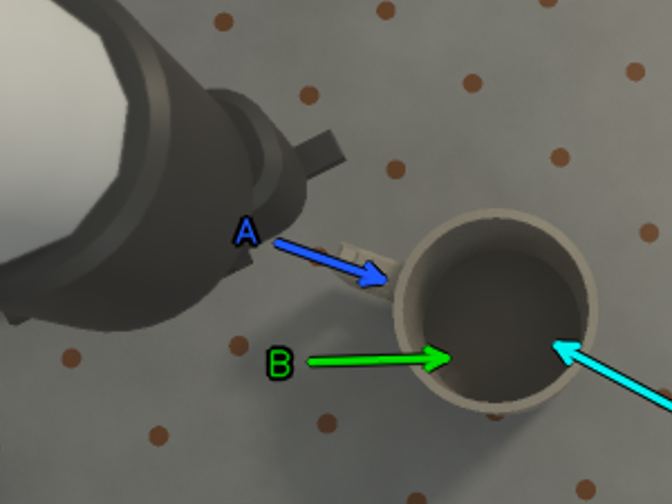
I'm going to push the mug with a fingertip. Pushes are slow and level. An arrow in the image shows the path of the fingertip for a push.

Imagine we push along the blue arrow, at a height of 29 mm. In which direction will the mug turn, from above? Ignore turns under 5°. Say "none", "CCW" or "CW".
none
